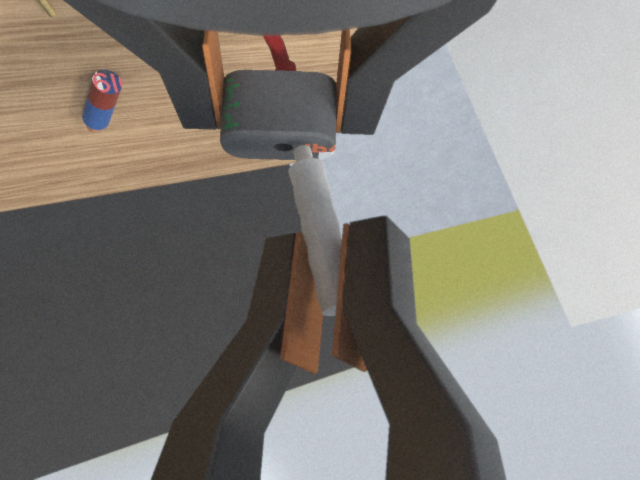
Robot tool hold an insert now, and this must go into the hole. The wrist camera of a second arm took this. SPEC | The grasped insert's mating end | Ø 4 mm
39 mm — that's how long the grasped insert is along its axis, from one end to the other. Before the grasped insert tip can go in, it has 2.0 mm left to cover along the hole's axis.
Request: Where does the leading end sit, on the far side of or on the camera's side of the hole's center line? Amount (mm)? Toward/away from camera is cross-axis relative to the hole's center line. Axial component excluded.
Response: 3.5 mm to the camera's side

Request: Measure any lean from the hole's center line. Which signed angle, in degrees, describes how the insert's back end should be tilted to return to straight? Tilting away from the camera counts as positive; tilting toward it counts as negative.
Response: +10°

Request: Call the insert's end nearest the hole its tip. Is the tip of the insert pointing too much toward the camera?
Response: No

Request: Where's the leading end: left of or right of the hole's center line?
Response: Right

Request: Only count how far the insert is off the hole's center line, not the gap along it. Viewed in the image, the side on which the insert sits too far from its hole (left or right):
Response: Right
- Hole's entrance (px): [283, 147]
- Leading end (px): [301, 149]
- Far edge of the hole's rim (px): [283, 151]
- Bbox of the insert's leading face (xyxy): [293, 144, 310, 154]
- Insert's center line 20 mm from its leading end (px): [320, 227]
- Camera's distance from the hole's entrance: 13.6 cm
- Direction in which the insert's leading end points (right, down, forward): [-0.21, -0.89, 0.40]
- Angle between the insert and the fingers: 18 degrees
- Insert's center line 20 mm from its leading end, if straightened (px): [299, 233]
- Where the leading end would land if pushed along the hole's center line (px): [302, 142]
